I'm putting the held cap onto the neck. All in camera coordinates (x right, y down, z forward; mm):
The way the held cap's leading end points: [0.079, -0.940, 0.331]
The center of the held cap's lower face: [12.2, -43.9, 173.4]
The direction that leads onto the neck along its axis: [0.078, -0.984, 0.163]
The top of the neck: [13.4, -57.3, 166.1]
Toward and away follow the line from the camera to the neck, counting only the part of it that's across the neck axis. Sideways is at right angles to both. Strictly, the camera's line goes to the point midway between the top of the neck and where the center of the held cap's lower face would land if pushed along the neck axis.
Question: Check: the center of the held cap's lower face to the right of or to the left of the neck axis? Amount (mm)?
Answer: left, 1 mm
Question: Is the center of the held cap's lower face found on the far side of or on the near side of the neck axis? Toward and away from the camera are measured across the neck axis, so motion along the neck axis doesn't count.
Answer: far side
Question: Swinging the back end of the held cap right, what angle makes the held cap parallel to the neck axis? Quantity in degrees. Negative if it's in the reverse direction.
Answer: 0
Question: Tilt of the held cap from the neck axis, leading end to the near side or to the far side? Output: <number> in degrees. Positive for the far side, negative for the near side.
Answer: 10
